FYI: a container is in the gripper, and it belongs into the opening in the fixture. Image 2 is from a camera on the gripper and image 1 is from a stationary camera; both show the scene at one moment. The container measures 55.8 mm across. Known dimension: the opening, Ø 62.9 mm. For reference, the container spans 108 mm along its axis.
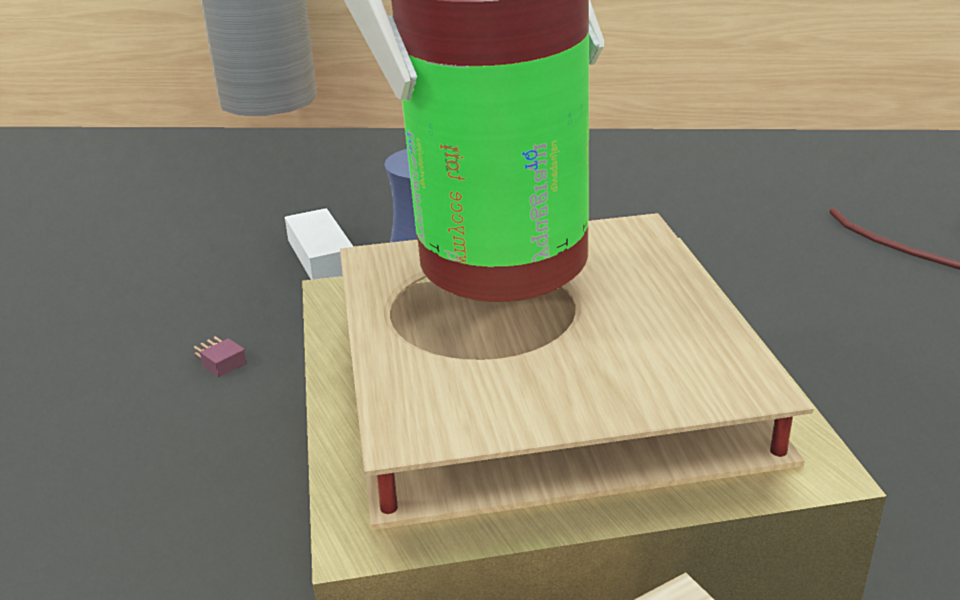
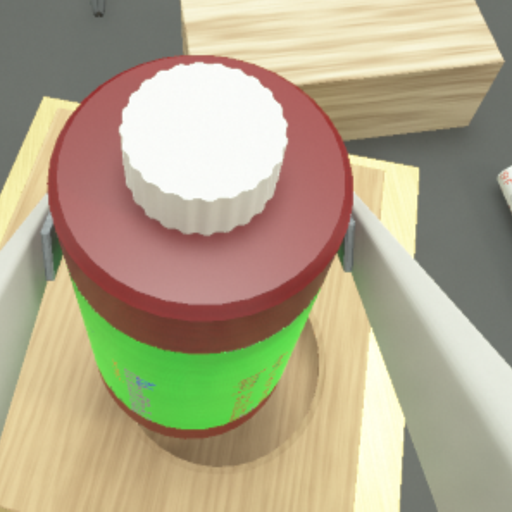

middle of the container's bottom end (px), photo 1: [503, 258]
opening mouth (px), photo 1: [482, 305]
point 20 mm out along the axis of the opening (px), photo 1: [480, 252]
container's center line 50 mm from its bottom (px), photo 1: [496, 118]
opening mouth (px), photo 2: [217, 352]
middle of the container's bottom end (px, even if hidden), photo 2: [190, 336]
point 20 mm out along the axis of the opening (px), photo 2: [218, 334]
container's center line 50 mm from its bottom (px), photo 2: [195, 266]
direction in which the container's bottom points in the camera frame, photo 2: [-0.03, 0.60, 0.80]
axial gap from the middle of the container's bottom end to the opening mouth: 16.1 mm
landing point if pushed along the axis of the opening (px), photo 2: [192, 350]
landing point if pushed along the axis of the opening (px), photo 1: [504, 300]
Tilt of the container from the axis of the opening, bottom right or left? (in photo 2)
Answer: left
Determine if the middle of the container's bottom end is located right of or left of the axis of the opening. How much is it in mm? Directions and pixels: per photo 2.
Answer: left, 8.0 mm
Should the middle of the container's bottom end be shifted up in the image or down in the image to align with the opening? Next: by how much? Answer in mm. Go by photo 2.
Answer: down, 0.6 mm
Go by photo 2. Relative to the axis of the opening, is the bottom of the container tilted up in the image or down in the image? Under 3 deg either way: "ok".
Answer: ok
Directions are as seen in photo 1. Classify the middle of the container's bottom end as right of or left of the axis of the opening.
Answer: right
